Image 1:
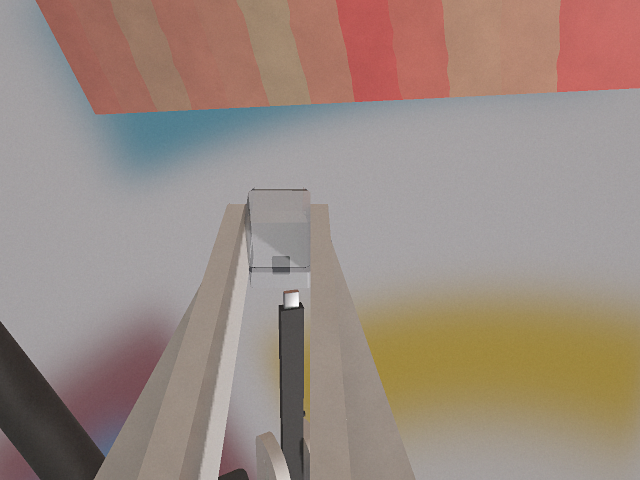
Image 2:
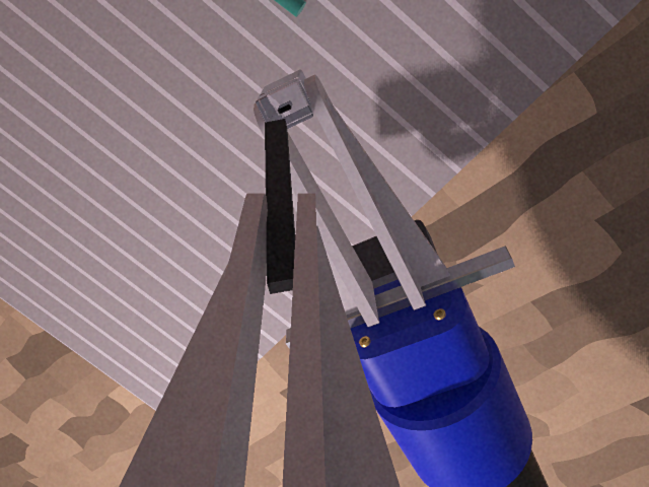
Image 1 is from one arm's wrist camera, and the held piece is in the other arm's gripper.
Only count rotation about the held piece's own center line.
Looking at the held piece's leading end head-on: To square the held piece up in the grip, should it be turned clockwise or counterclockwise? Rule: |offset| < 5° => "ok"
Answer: counterclockwise
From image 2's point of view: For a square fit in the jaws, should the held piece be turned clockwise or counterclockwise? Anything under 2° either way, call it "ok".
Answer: clockwise
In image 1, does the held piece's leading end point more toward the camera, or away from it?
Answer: toward
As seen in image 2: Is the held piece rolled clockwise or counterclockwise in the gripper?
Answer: counterclockwise
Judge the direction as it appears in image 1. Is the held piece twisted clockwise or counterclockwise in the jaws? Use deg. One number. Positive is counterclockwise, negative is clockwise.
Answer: -9
